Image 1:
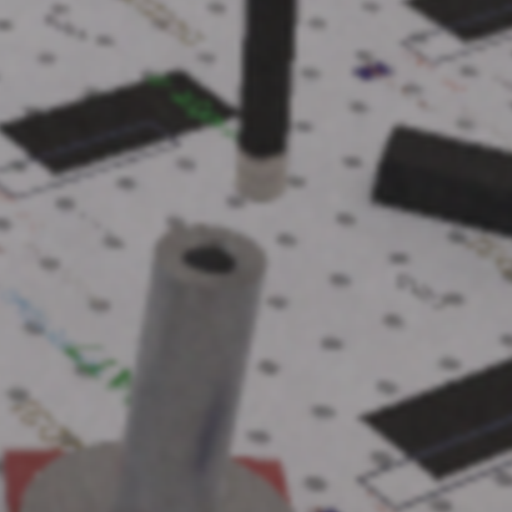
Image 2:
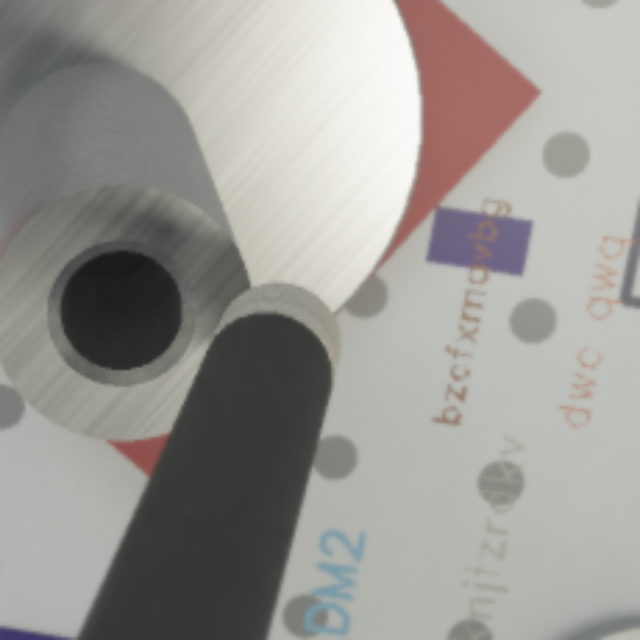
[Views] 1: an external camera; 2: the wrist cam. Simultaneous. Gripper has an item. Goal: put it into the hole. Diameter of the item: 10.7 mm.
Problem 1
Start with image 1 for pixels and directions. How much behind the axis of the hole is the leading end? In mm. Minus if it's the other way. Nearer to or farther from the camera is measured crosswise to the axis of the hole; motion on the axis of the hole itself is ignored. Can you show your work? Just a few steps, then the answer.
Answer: Image 1: leading end at (260, 189), hole at (210, 255)
Image 2: leading end at (279, 340), hole at (121, 313)
Let g be the gap along the axis, d the offset away from image 1's camera, and s the offset to the right in image 1
s ≈ 7.5 mm
In image 1 it looks 15.2 mm out along the axis: 0.84 g + 0.54 d = 15.2
In image 2 it looks 13.1 mm across the axis (right is positive): 0.9 d + 0.44 s = 13.1
Solving: g = 11.1 mm, d = 10.9 mm
Final answer: 10.9
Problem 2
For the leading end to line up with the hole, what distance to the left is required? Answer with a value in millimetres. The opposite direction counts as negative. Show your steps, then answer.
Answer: Leading end at (260, 189), hole at (210, 255)
Gap along the axis ≈ 11.1 mm
Pushed straight in, it lands at (251, 234)
Its miss has a component of 35.8 px to the right
Scale that way ≈ 4.78 px/mm
Offset = 35.8 / 4.78 = 7.5 mm
Final answer: 7.5
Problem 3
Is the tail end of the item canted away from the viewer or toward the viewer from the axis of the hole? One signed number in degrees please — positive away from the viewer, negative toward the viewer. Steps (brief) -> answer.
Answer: Leading end at (260, 189)
30 mm back along its center line: (267, 73)
If it were straight, that would be at (284, 63)
The difference has a component of 10.4 px toward the viewer
At about 2.46 px/mm, that's 10.4 / 2.46 = 4.2 mm
Its tail end leans asin(4.2 / 30) = 8° that way, so its leading end points away from the viewer
Final answer: -8
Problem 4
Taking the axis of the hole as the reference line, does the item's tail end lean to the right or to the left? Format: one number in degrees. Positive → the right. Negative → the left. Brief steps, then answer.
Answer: Leading end at (260, 189)
30 mm back along its center line: (267, 73)
If it were straight, that would be at (284, 63)
The difference has a component of 15.0 px to the left
At about 4.97 px/mm, that's 15.0 / 4.97 = 3.0 mm
Its tail end leans asin(3.0 / 30) = 6° that way, so its leading end points to the right
Final answer: -6
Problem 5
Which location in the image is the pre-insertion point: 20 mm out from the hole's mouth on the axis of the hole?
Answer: (225, 174)
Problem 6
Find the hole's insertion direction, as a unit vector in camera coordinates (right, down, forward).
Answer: [-0.05, 0.77, 0.64]
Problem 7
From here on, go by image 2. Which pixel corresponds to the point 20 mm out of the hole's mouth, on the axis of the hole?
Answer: (130, 368)
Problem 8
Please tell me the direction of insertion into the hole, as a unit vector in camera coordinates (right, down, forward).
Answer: [0.02, -0.20, 0.98]
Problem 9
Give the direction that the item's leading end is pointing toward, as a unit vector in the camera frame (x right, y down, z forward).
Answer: [0.20, -0.19, 0.96]
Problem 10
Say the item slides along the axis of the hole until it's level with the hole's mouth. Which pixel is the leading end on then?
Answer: (268, 311)
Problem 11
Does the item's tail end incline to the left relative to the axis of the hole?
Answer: yes
